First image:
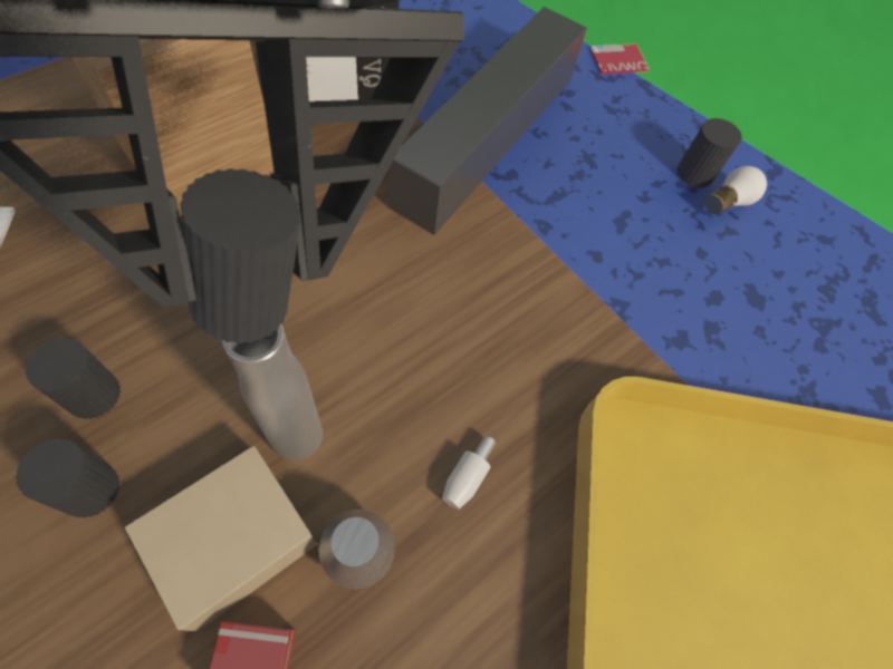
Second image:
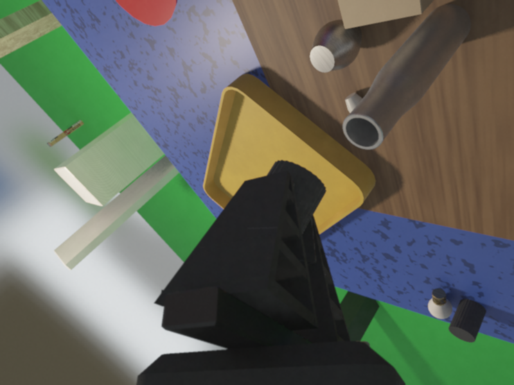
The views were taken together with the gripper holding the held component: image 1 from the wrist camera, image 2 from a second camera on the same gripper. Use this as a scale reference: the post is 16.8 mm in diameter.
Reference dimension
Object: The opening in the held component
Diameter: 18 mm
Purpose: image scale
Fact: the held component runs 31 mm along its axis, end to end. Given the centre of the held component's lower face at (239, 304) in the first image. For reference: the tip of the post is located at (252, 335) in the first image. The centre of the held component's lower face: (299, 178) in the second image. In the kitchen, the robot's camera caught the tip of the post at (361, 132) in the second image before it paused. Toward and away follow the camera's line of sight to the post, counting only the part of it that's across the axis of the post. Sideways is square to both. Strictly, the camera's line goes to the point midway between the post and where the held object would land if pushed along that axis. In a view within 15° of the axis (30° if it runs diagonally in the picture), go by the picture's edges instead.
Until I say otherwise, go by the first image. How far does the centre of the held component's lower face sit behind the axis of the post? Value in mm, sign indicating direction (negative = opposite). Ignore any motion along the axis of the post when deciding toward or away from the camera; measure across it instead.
-9
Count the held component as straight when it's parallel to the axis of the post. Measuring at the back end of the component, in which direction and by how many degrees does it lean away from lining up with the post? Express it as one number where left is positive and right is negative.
-14°
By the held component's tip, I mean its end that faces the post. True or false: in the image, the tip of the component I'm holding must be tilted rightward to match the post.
True
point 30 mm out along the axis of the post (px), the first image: (227, 276)
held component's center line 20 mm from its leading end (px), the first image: (241, 246)
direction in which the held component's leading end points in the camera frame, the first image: [-0.29, 0.55, 0.78]
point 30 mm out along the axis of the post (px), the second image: (321, 183)
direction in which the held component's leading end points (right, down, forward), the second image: [0.52, -0.81, 0.27]
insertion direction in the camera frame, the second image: [0.61, -0.67, 0.43]
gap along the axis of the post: 31 mm
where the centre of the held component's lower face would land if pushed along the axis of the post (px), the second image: (341, 128)
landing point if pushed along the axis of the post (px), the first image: (264, 360)
